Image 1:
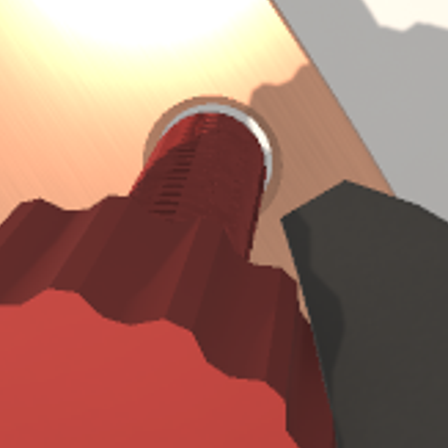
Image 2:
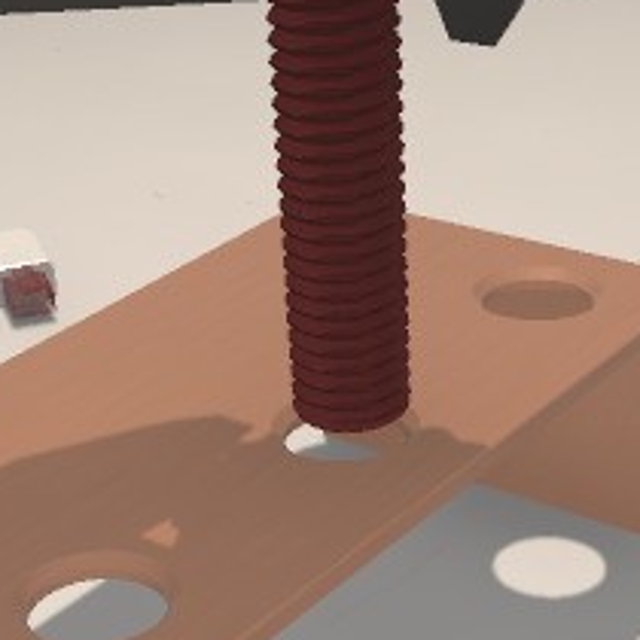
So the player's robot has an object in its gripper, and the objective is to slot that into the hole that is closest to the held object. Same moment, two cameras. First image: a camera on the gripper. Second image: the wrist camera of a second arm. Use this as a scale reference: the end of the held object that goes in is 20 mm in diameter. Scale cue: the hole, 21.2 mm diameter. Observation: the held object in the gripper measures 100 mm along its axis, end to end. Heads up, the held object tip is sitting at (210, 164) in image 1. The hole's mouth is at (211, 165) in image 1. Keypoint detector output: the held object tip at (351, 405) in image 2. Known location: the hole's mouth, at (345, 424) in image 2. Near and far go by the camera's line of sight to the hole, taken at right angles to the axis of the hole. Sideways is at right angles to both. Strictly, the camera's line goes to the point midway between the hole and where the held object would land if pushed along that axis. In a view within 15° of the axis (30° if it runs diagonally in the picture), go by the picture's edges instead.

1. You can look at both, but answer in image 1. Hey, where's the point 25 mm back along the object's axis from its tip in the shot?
(191, 217)
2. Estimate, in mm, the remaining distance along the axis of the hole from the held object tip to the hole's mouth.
3.4 mm
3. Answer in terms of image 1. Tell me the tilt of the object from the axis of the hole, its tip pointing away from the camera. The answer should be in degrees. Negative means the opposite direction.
-1
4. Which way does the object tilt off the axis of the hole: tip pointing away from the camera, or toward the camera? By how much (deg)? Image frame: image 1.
Toward, 1 deg
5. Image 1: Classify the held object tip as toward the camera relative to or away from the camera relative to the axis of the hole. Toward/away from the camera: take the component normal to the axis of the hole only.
Toward
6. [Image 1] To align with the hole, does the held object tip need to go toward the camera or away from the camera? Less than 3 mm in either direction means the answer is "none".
none
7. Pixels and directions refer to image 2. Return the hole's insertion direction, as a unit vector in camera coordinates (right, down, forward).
[0.07, 0.81, 0.58]
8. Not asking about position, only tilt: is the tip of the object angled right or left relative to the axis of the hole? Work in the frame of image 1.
Left
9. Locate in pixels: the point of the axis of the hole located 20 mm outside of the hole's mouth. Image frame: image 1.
(194, 200)
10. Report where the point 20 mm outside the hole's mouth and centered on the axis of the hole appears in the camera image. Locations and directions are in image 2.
(343, 314)
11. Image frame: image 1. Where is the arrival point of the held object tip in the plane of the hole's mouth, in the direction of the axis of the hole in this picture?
(213, 159)
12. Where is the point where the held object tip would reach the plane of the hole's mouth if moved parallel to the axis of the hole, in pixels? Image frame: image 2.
(352, 423)
